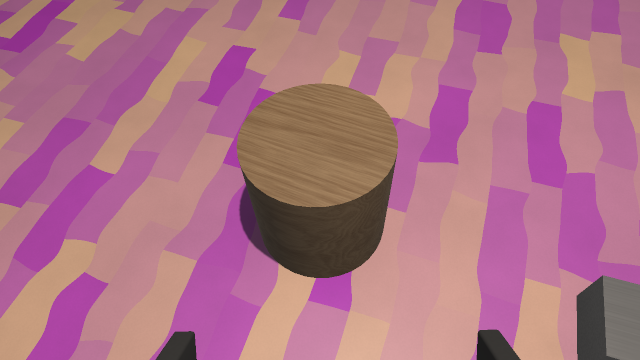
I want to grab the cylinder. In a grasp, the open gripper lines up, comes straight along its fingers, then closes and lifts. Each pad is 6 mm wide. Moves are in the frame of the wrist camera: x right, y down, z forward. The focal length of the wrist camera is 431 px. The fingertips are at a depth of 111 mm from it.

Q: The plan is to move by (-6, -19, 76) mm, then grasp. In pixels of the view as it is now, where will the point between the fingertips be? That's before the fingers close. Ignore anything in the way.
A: (316, 233)

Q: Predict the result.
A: A finger catches its edge, and pushes it aside.

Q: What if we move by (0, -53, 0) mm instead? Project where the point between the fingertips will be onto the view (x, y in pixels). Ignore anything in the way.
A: (335, 138)

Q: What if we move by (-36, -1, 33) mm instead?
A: (224, 304)
